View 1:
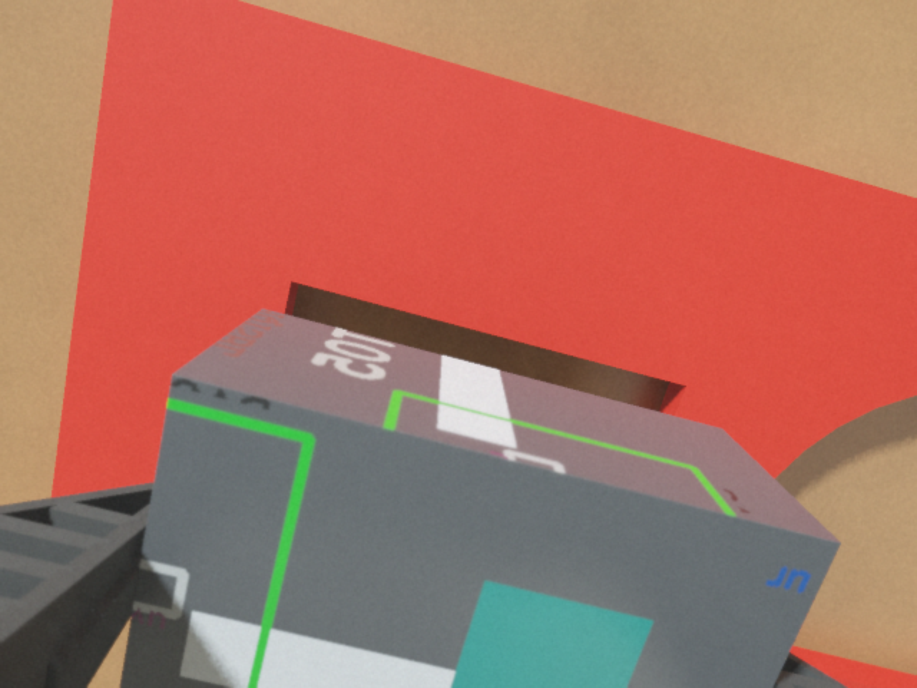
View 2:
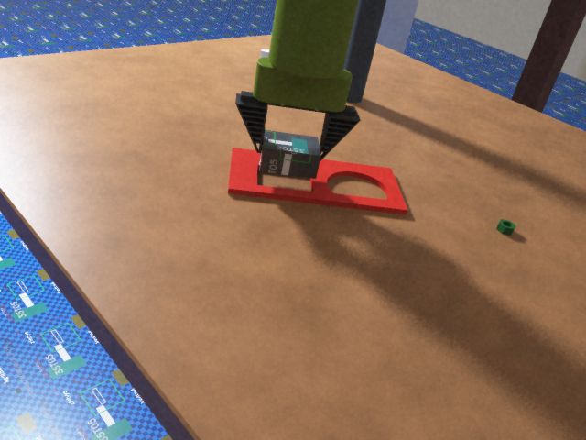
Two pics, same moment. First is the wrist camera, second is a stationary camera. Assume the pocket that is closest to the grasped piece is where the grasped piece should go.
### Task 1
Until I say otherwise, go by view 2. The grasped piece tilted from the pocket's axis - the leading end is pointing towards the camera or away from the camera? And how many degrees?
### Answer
0 deg
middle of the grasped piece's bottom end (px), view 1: (451, 523)
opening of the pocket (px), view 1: (452, 470)
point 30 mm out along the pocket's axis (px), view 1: (452, 588)
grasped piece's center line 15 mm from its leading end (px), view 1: (451, 592)
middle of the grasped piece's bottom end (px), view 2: (287, 165)
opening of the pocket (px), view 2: (284, 178)
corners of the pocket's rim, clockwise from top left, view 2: (257, 164), (310, 171), (313, 192), (257, 185)
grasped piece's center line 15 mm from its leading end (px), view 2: (289, 152)
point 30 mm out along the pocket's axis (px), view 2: (289, 153)
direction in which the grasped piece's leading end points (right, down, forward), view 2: [-0.16, 0.82, 0.54]
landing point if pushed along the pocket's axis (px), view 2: (284, 178)
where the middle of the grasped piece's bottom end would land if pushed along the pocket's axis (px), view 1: (452, 471)
